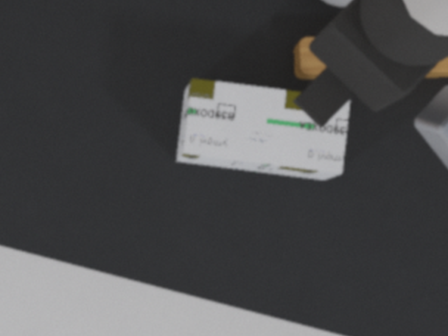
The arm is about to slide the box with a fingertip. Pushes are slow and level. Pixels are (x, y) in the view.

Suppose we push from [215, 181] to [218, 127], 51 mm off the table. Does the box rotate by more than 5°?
Yes
